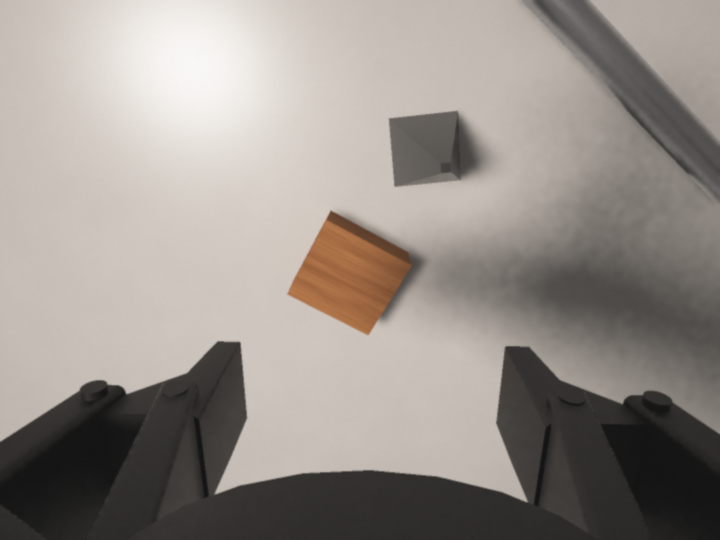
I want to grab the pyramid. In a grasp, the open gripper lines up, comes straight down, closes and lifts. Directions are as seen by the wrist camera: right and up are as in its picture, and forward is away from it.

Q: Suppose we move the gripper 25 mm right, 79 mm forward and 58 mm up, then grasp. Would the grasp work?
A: Yes

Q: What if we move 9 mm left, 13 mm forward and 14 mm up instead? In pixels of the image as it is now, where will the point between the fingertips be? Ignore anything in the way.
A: (337, 319)

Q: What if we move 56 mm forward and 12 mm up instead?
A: (366, 311)

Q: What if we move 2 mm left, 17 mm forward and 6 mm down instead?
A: (363, 389)

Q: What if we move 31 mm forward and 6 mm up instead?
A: (368, 339)

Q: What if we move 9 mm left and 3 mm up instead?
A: (331, 371)

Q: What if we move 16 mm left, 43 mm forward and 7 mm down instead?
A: (320, 374)

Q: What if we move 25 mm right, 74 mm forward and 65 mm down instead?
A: (429, 504)
